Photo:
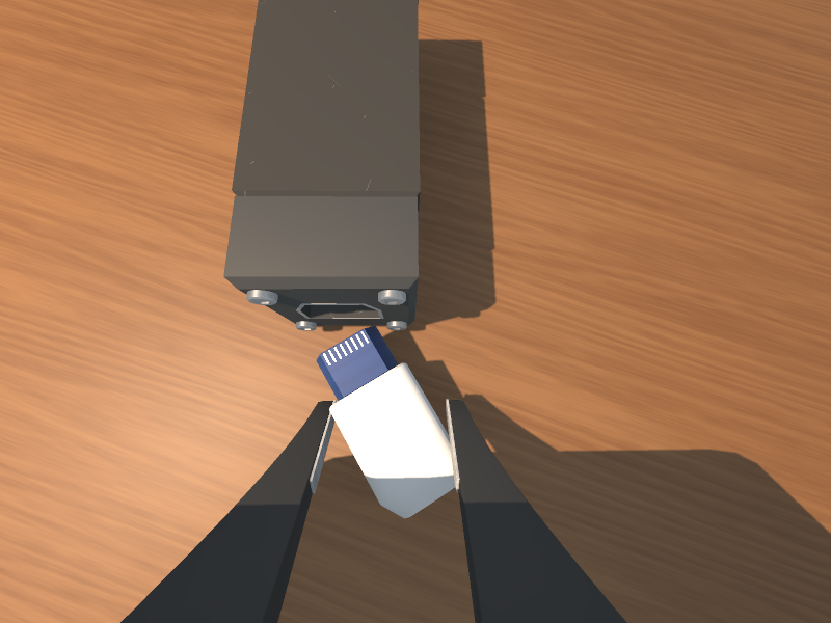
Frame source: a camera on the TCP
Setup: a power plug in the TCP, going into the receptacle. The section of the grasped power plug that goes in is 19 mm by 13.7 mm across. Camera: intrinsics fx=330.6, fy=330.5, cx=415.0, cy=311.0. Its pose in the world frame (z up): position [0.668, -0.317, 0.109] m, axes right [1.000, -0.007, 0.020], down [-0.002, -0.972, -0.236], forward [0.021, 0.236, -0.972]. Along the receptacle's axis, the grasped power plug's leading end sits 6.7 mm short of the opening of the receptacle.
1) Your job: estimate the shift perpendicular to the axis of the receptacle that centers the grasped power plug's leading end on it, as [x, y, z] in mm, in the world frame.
[-0.2, 0.0, 10.0]
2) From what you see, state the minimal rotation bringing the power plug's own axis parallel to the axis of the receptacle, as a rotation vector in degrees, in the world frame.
[-4, 0, -31]
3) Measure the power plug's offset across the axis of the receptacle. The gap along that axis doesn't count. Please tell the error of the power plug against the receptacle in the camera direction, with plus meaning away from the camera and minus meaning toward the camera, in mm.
+9.8 mm
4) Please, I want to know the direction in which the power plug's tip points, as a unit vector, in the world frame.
[-0.51, 0.86, 0.06]
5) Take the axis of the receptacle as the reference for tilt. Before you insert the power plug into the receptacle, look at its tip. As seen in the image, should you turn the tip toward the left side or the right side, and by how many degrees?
The right side, 31 degrees
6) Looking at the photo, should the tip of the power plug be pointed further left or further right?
It should be pointed further right.
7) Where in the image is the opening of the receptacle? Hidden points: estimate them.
(340, 311)
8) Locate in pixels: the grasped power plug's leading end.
(346, 342)
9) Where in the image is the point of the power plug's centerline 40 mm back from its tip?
(419, 470)
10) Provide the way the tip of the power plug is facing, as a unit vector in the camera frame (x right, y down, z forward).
[-0.51, -0.85, 0.13]
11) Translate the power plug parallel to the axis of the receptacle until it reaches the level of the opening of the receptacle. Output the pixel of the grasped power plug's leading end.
(347, 320)
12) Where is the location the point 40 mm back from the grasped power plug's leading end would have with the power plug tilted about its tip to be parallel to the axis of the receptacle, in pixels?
(340, 498)
